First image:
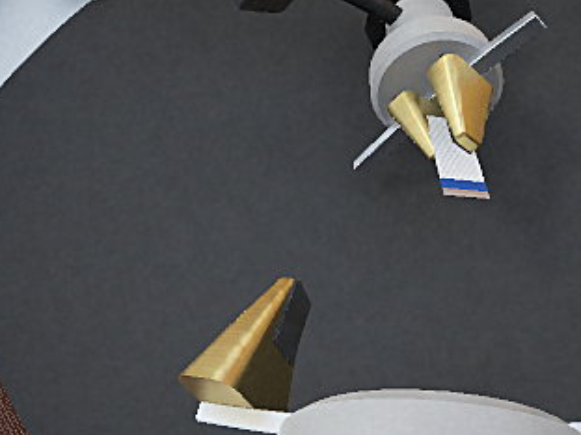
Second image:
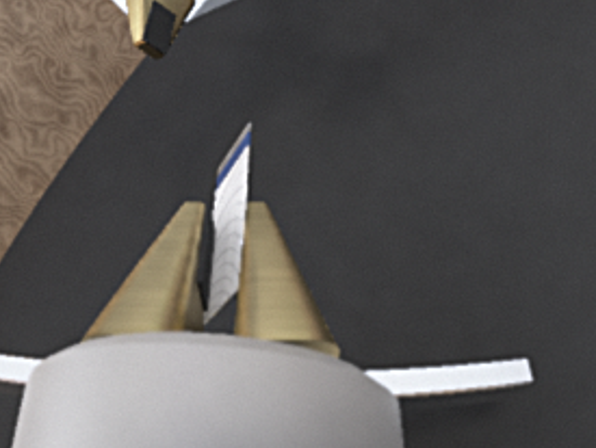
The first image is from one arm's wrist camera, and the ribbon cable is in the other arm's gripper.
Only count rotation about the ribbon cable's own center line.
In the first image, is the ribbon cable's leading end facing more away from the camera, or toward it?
Toward
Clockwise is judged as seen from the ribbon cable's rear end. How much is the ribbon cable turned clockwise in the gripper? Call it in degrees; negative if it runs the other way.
30
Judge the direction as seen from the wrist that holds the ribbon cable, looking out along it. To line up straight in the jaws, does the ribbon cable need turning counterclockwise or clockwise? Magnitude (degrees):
Counterclockwise, 30 degrees
